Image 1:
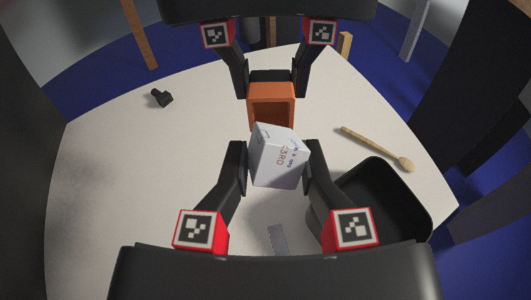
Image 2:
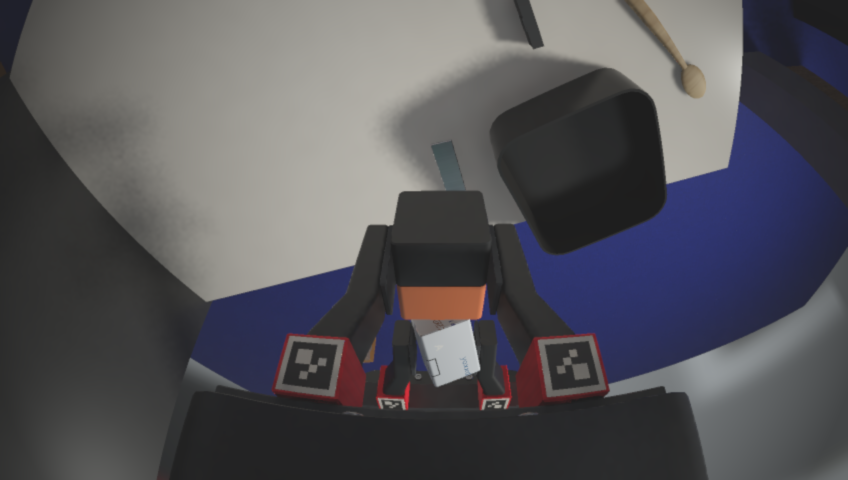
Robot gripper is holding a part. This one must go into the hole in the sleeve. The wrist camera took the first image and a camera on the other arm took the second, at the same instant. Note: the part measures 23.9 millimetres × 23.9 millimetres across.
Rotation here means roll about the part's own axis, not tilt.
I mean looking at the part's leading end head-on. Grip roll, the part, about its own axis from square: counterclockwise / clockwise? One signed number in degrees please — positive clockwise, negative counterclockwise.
-17
